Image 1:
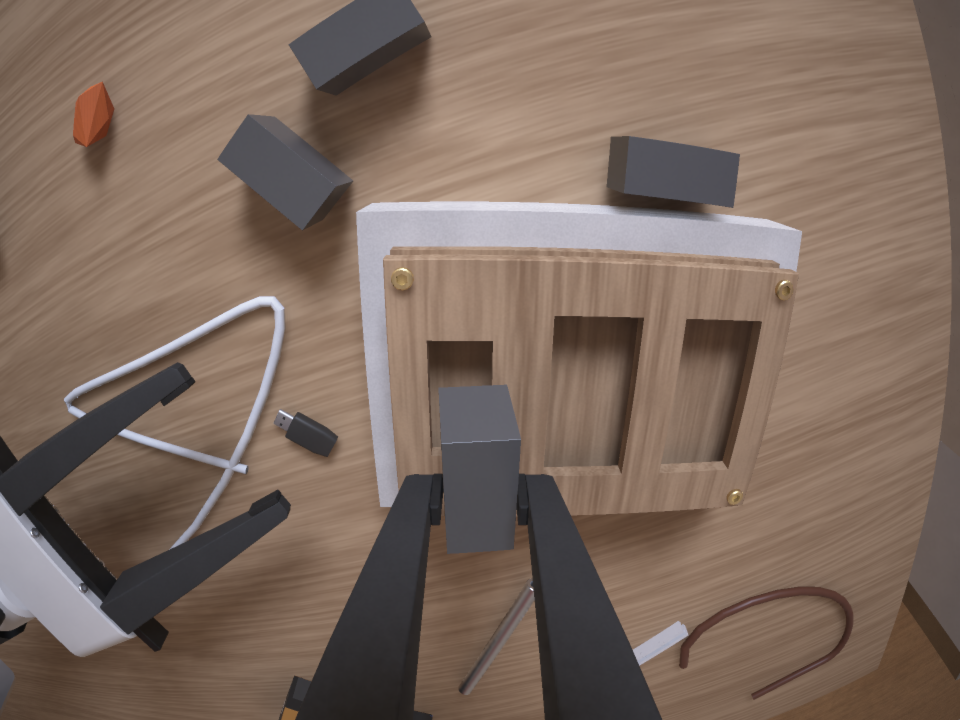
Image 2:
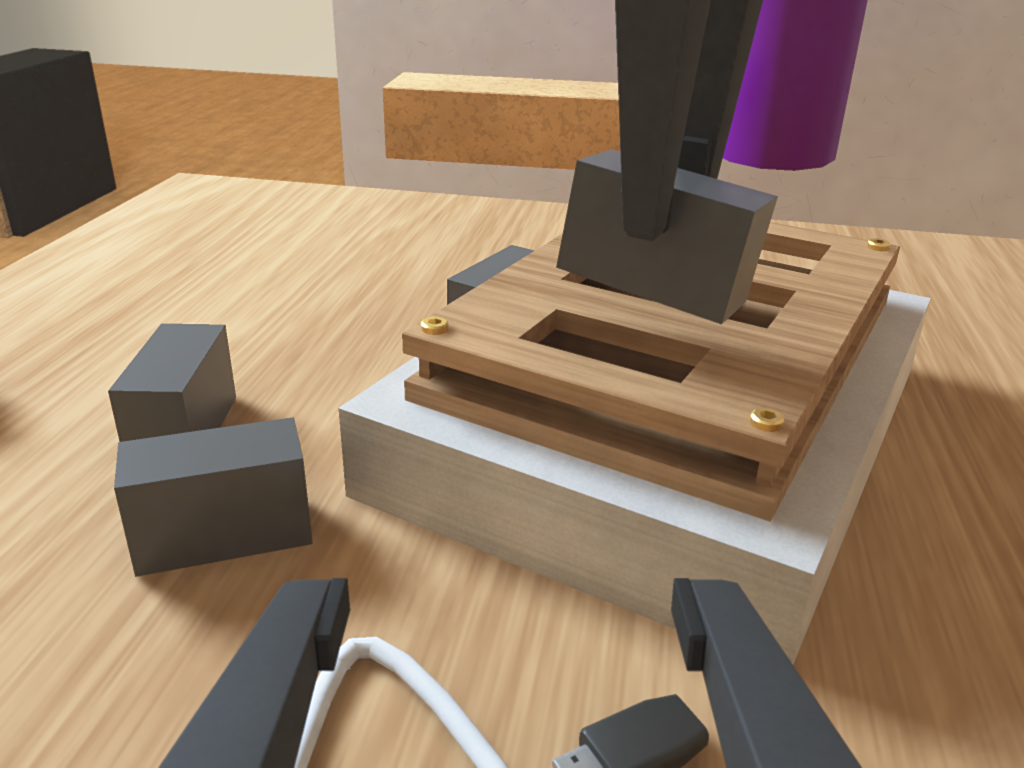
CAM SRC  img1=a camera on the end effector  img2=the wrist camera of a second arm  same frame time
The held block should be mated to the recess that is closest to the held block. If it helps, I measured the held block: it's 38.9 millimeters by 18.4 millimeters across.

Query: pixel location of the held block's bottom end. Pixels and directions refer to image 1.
(473, 443)
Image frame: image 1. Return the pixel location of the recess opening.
(460, 401)
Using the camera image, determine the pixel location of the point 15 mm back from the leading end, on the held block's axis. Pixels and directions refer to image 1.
(477, 478)
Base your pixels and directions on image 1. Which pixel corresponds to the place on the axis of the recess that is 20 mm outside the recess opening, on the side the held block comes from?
(457, 435)
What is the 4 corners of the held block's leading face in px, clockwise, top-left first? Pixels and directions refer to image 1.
(438, 387), (507, 384), (502, 491), (443, 494)
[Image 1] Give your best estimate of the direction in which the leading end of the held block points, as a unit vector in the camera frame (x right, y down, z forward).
[-0.09, -0.48, 0.87]
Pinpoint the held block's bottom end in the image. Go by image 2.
(651, 284)
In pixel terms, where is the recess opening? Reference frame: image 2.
(613, 343)
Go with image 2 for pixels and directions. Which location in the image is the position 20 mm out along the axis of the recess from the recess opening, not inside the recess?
(621, 261)
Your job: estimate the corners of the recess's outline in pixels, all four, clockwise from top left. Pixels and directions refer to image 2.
(517, 338), (556, 309), (711, 348), (680, 383)
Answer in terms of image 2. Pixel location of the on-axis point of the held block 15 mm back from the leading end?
(667, 220)
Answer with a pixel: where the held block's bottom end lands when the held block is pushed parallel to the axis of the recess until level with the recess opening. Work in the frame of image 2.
(644, 342)
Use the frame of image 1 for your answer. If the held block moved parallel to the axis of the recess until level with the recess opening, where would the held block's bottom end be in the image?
(473, 419)
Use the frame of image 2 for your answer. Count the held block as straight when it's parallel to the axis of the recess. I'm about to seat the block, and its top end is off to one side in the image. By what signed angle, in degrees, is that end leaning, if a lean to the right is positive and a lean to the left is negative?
7°
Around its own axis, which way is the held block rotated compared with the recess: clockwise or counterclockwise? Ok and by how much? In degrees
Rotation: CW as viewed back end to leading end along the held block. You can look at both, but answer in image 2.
0 degrees
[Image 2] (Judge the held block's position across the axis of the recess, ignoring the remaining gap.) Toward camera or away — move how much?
1.7 mm toward the camera.
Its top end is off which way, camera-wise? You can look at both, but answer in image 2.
Away from the camera.
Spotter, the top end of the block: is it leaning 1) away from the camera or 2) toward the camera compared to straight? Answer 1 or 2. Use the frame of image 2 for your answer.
1
